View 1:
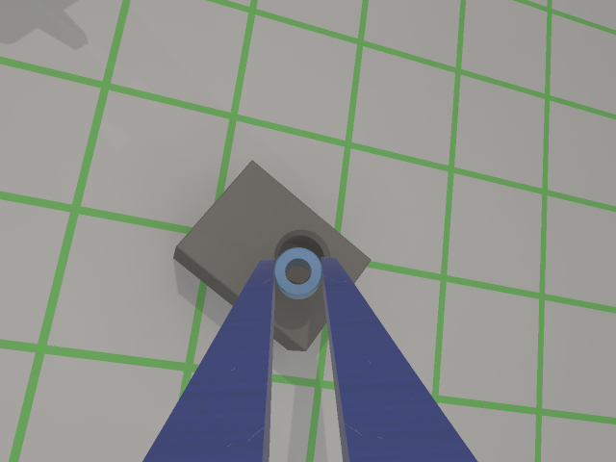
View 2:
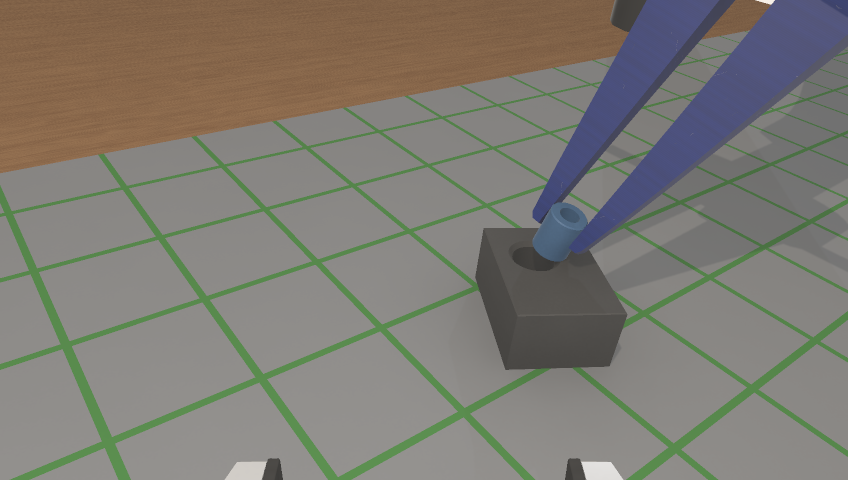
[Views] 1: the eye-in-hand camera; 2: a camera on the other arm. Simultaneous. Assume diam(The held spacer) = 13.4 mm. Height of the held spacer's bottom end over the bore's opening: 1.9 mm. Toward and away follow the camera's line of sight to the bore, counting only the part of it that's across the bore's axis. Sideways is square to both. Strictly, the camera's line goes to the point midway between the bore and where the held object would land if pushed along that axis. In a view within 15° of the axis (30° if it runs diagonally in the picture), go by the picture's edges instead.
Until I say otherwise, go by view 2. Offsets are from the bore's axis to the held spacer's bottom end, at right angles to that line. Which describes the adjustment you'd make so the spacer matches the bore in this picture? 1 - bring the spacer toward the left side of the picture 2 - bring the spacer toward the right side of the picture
1
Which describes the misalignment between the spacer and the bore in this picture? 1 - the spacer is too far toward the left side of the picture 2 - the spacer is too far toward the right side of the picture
2
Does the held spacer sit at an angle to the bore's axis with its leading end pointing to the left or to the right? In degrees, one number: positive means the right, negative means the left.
-14
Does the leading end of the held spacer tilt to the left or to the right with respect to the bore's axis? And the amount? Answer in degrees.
left, 14°
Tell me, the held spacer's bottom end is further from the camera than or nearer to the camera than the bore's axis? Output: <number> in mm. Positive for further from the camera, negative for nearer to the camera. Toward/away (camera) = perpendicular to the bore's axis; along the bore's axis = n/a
4.4
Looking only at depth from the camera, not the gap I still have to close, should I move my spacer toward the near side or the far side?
Toward the near side.
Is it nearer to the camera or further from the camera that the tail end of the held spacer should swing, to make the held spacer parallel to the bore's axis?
further
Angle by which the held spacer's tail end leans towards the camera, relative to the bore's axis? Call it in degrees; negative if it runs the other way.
7
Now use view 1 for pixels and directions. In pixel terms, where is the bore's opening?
[302, 258]
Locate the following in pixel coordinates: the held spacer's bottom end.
[298, 277]
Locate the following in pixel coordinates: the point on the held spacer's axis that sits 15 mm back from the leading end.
[298, 271]
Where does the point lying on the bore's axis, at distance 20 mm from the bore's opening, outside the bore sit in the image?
[322, 247]
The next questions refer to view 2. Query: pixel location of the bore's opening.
[534, 255]
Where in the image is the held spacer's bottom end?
[550, 247]
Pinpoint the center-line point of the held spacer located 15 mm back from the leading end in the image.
[568, 216]
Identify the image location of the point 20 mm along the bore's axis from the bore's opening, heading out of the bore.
[545, 206]
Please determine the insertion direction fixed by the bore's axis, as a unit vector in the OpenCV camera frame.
[-0.09, 0.83, 0.55]
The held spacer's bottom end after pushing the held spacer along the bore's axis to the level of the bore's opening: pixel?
[549, 251]
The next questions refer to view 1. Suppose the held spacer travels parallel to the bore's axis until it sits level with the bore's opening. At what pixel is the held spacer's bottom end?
[296, 277]
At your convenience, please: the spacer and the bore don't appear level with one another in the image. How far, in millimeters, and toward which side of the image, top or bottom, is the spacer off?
Toward the bottom, 4.5 mm
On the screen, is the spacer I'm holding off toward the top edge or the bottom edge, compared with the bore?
bottom
